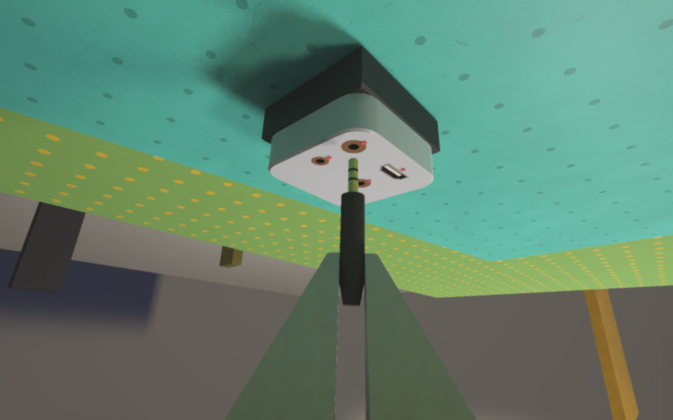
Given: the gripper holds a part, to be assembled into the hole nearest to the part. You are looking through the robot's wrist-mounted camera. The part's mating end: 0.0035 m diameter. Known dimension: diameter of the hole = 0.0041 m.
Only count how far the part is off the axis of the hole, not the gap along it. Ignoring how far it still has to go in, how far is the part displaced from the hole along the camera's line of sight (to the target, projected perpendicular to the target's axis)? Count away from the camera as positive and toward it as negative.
-3.8 mm
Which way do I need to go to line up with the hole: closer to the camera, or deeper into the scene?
Deeper into the scene.
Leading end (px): (353, 159)
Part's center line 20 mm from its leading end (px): (352, 213)
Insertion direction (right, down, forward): [0.04, -0.93, 0.36]
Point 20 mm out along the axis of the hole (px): (352, 196)
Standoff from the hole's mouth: 7.4 mm
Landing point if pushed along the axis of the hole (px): (353, 141)
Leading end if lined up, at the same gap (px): (353, 164)
